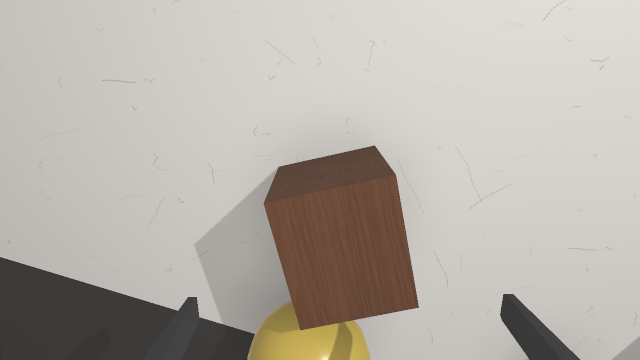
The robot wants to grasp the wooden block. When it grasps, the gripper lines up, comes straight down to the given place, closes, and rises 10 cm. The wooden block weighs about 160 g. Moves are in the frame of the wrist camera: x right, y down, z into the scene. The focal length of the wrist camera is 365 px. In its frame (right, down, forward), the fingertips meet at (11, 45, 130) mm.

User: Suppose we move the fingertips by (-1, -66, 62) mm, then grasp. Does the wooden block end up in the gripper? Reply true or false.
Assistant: false

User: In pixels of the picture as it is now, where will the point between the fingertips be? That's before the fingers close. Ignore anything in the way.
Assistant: (337, 139)

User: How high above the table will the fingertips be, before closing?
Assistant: 27 mm
